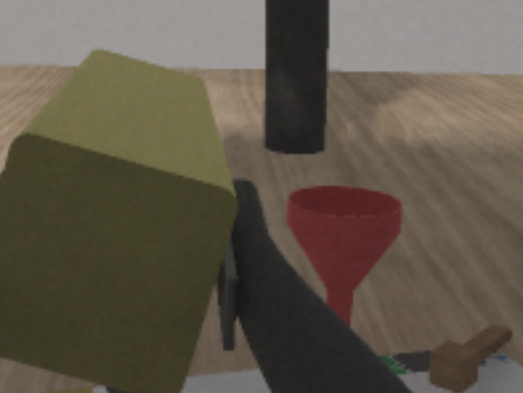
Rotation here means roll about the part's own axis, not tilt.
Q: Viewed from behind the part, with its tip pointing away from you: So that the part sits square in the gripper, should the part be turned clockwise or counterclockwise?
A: counterclockwise
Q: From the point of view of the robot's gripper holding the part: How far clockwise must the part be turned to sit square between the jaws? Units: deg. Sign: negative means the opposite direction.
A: -15
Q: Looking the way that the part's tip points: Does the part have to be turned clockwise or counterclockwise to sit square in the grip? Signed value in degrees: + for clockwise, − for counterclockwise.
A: -15
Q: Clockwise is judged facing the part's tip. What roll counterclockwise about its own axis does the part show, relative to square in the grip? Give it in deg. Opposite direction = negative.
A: +15
